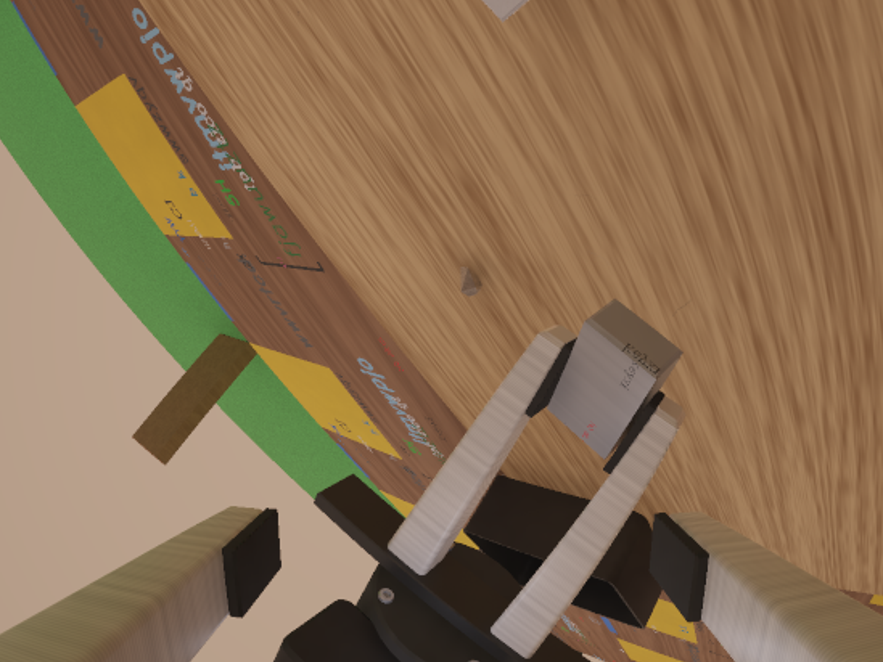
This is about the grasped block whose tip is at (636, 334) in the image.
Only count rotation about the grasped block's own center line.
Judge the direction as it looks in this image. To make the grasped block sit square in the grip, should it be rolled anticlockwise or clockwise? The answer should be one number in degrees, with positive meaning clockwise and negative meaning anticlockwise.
-7
